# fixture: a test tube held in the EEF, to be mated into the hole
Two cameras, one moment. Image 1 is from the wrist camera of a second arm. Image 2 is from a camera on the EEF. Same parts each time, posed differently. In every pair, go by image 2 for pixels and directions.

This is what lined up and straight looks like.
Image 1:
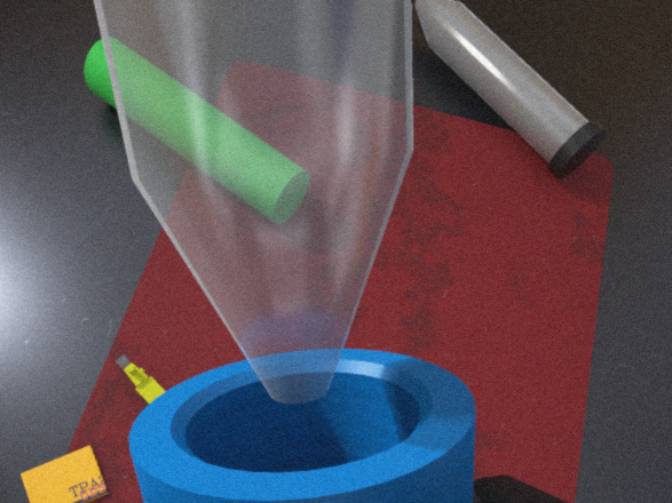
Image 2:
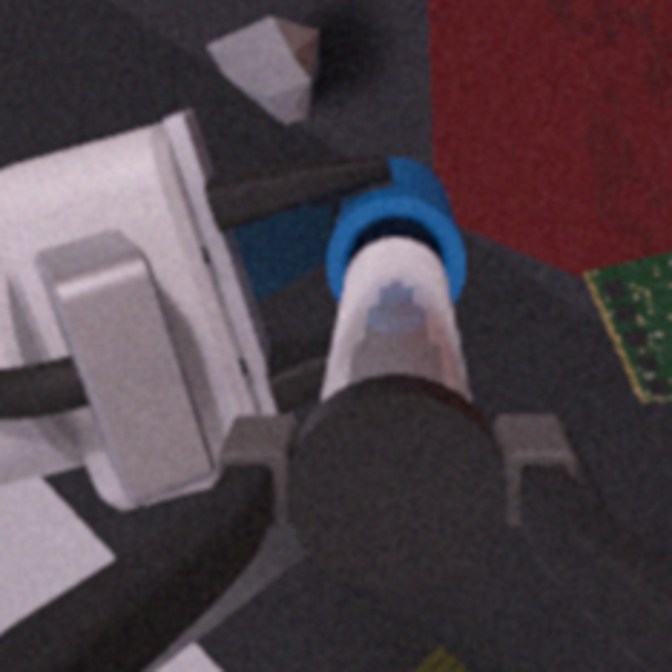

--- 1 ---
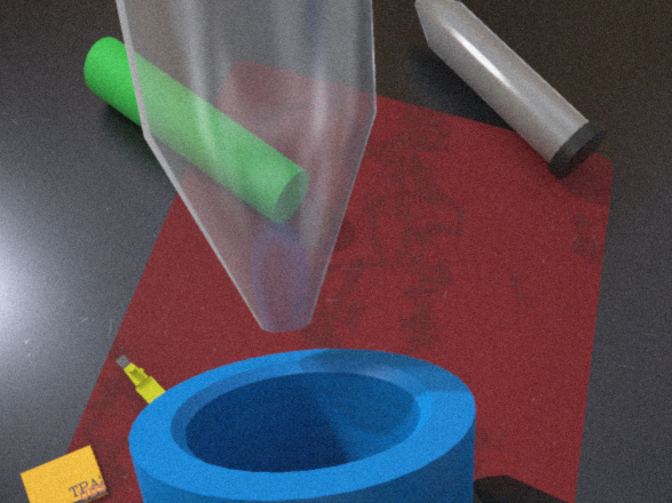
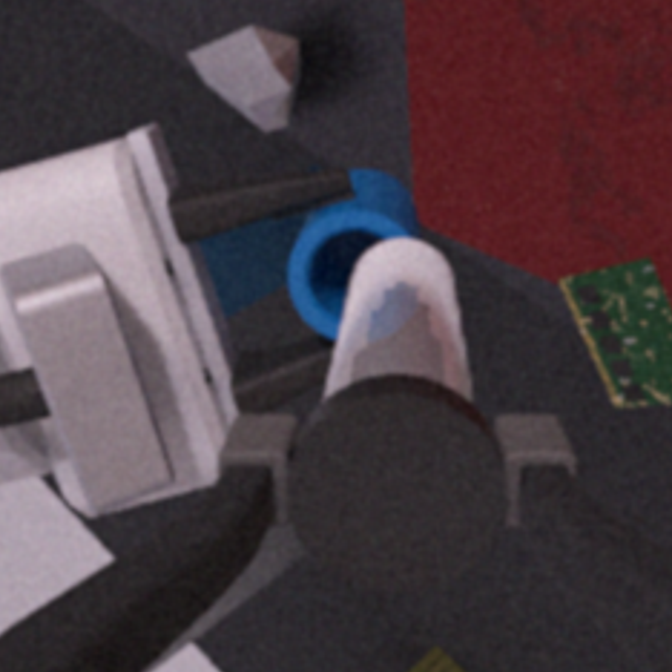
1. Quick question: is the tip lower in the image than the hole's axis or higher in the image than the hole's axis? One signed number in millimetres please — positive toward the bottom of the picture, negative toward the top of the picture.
-4
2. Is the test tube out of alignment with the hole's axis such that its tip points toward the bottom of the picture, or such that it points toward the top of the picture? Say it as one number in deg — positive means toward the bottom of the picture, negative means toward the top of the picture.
0
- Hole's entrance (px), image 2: (356, 278)
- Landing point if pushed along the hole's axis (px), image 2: (403, 263)
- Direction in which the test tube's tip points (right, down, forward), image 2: [0.01, -0.34, 0.94]

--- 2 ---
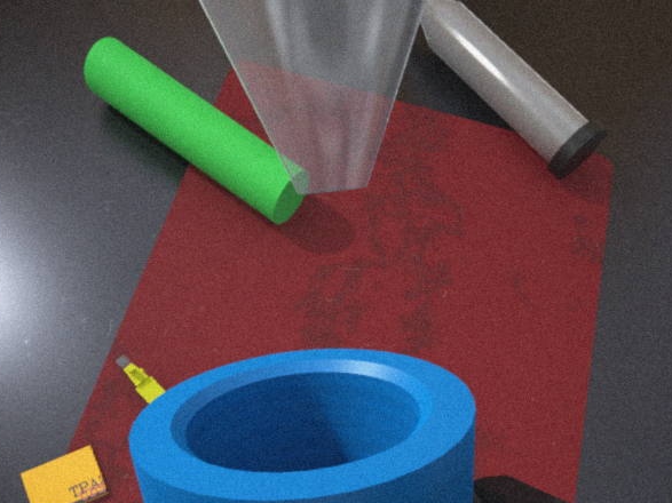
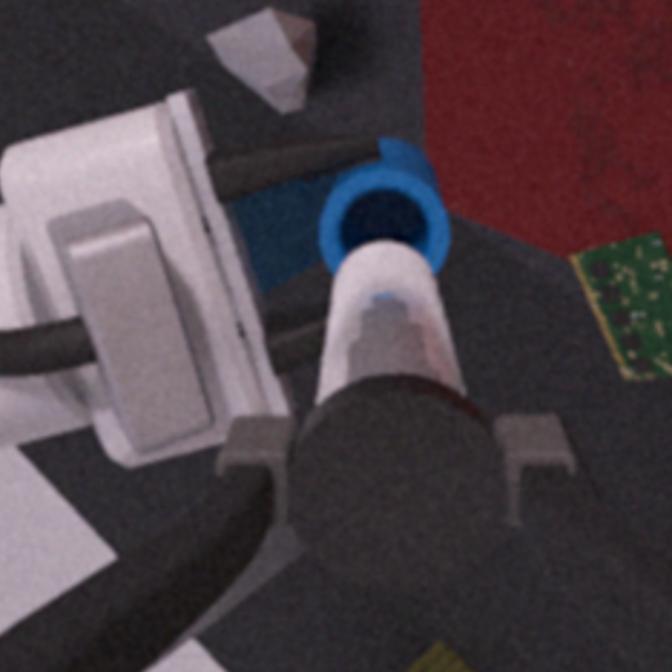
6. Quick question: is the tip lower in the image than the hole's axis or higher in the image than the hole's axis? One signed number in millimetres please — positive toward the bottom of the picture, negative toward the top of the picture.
+6
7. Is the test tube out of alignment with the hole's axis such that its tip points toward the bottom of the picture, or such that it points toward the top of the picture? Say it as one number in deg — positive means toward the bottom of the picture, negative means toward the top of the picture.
+1
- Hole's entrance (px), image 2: (384, 235)
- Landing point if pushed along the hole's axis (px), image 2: (384, 253)
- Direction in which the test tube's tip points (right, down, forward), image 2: [-0.03, -0.33, 0.94]

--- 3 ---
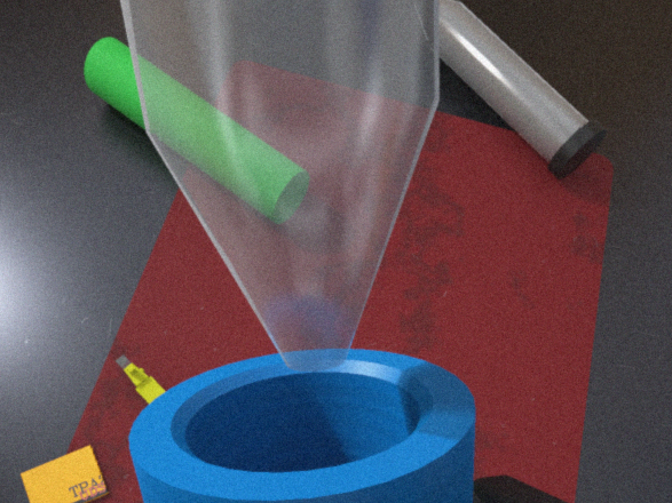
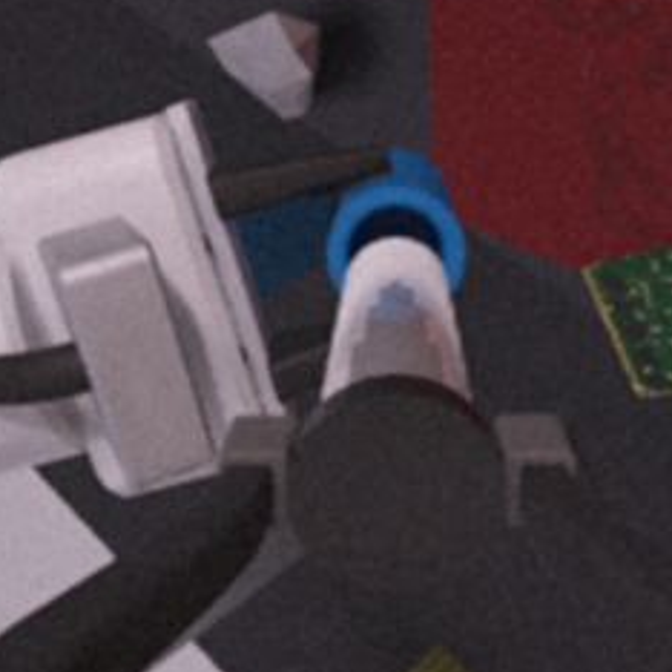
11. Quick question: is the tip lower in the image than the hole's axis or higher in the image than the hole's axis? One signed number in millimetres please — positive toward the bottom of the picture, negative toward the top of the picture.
+2
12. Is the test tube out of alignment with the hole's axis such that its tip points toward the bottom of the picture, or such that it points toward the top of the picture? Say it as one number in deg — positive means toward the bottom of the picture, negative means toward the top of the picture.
0
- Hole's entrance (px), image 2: (395, 255)
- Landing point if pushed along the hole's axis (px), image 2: (396, 263)
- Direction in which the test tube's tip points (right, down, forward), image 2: [0.00, -0.34, 0.94]

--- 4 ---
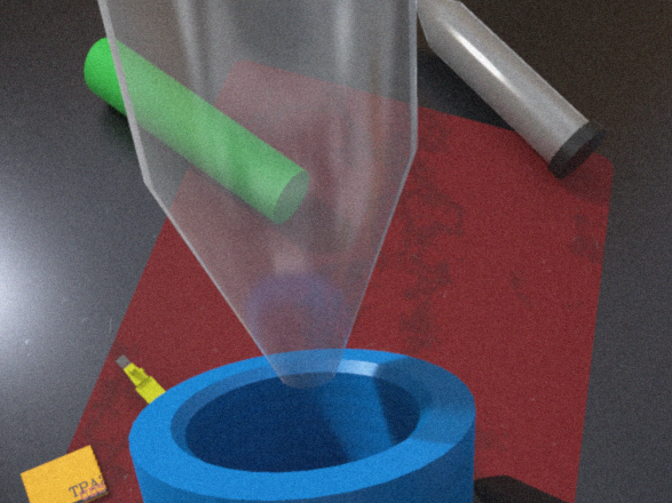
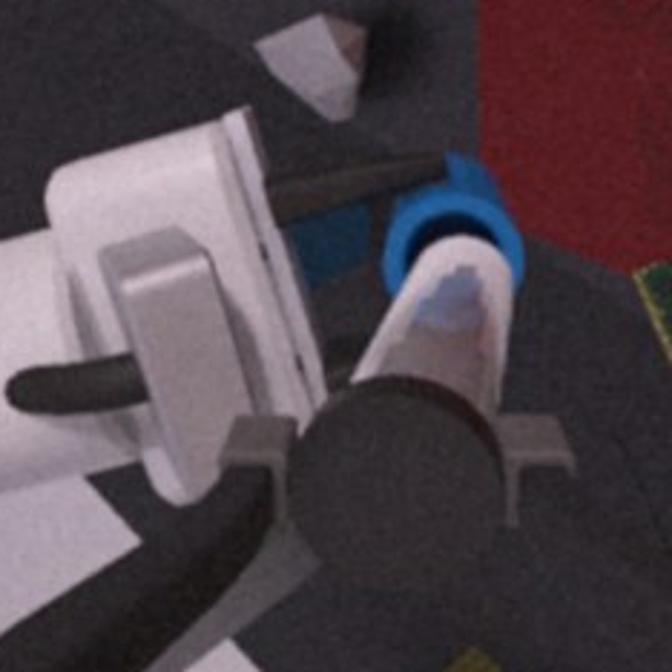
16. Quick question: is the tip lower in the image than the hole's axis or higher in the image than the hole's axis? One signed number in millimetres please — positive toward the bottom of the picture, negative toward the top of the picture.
0
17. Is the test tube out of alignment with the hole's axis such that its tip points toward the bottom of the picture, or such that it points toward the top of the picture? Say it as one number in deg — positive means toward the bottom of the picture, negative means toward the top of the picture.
0
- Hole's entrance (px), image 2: (453, 263)
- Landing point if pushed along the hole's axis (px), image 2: (469, 264)
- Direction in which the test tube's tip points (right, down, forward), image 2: [0.15, -0.34, 0.93]
